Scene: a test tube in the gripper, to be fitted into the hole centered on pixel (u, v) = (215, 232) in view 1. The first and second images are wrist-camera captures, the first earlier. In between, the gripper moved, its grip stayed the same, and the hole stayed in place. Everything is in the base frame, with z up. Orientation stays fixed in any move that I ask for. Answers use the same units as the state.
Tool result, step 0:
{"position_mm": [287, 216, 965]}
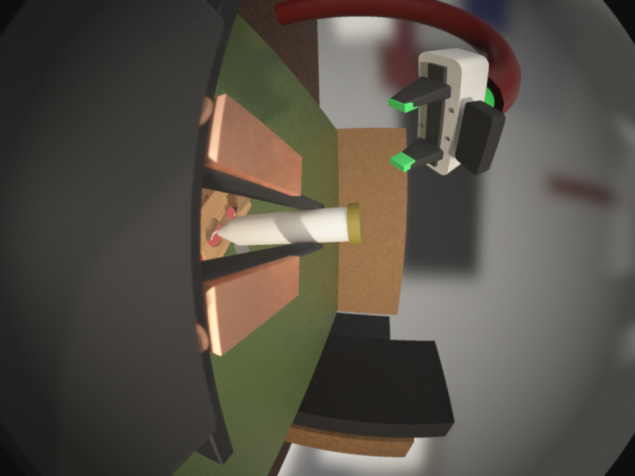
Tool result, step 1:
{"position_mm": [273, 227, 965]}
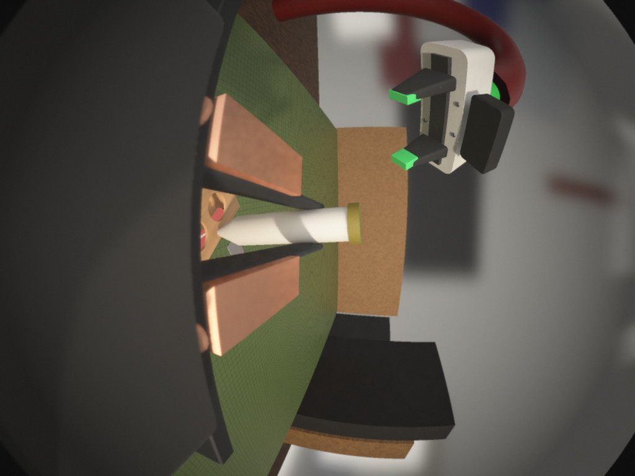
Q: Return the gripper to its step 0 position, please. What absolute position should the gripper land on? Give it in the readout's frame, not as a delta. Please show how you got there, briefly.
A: Now at [273, 227, 965]
Move by [14, -11, 0]
x: 273 + 14 = 287
y: 227 - 11 = 216
z: 965 + 0 = 965
=> [287, 216, 965]
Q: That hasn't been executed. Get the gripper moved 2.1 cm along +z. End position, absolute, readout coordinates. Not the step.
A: [273, 227, 986]
